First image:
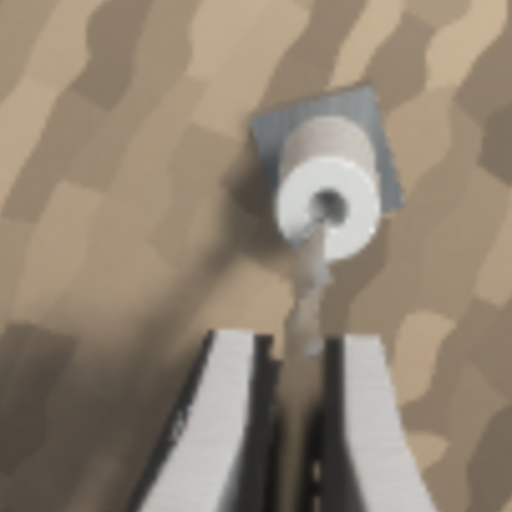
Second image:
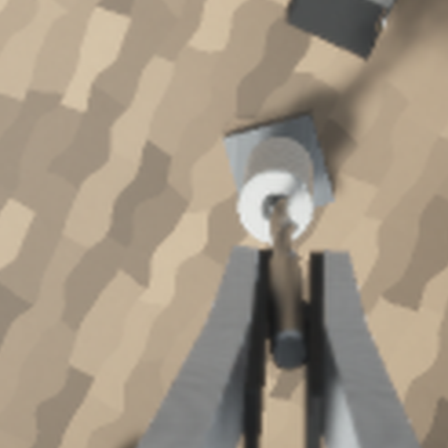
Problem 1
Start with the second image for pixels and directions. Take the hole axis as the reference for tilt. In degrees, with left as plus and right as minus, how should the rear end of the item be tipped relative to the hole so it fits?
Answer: +2°
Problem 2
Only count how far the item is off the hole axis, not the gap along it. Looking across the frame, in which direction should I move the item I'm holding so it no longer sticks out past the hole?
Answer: To the left.
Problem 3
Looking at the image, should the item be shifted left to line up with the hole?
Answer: Yes
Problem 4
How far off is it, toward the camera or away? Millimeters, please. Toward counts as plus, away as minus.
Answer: +2.1 mm
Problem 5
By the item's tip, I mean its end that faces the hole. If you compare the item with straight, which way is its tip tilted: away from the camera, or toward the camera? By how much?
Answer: Away from the camera, 7 degrees
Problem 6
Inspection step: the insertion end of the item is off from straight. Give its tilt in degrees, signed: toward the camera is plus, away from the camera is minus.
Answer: -7°
